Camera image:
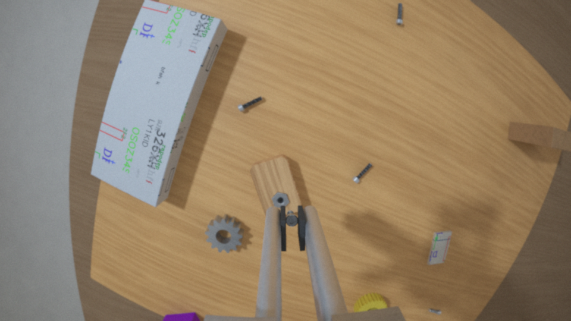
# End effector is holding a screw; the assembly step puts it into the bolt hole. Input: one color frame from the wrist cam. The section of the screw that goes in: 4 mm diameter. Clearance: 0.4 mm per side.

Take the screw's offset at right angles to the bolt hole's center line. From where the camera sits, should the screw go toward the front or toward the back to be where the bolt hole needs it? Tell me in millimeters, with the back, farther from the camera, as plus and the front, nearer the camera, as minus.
+11.0 mm
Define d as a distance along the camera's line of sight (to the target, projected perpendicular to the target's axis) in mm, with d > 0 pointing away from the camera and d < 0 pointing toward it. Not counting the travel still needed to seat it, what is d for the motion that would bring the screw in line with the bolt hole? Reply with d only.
11.0
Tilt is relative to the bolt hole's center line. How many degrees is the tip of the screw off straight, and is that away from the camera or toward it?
12.0°, away from the camera
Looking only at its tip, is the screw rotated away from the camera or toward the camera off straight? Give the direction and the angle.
Away from the camera, 12.0°
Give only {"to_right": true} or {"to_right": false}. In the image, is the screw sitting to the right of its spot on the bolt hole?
{"to_right": true}
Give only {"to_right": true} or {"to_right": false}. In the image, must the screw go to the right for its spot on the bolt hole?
{"to_right": false}
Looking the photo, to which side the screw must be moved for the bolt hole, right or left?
Left
